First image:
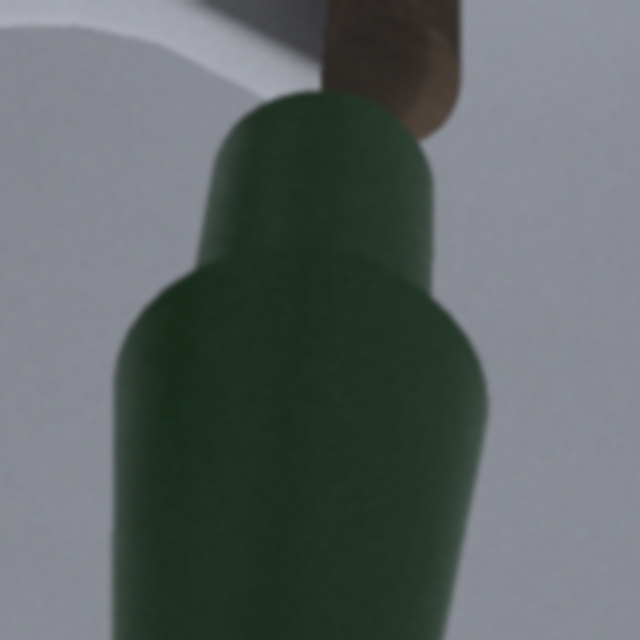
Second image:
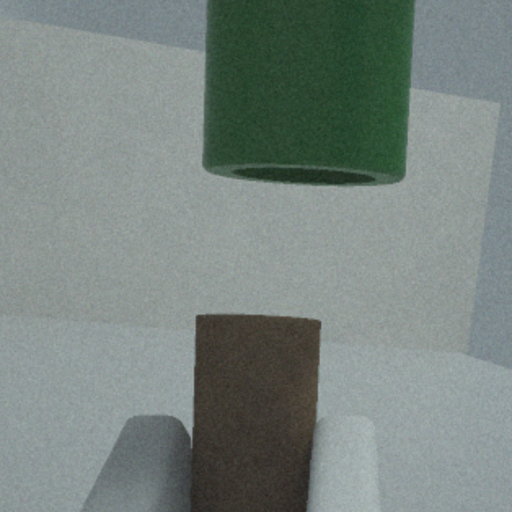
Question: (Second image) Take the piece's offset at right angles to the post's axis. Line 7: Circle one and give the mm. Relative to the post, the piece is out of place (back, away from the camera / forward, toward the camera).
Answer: Forward, toward the camera, 4 mm
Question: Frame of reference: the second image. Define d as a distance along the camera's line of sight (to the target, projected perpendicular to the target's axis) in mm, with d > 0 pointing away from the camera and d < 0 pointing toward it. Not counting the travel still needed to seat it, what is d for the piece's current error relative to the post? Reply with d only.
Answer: -4
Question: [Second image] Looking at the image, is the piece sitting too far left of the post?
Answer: No
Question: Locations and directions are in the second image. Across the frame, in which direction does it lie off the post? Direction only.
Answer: right
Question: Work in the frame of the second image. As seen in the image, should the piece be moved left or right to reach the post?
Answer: Left
